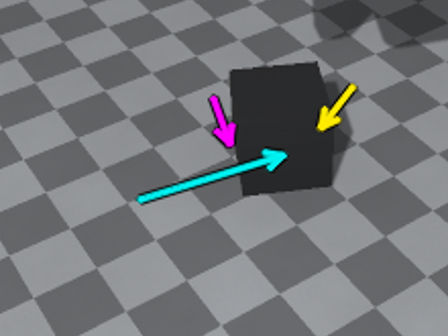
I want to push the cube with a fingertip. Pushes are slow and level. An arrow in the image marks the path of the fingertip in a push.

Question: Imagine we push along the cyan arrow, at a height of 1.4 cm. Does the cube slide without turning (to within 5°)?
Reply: No.
